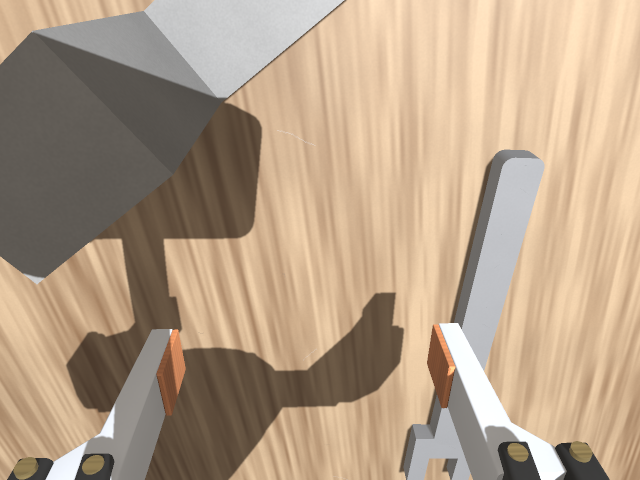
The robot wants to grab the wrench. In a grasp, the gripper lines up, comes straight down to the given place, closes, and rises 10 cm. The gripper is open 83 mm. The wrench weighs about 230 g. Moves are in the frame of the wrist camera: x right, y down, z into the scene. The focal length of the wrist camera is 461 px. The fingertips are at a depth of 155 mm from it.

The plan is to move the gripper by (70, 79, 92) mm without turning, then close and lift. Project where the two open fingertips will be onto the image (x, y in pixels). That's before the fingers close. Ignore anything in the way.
(364, 456) and (518, 451)

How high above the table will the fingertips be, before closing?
5 mm

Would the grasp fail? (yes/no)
no

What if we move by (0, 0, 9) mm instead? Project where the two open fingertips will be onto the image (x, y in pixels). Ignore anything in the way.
(190, 343) and (423, 338)

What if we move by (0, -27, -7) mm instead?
(176, 268) and (434, 263)
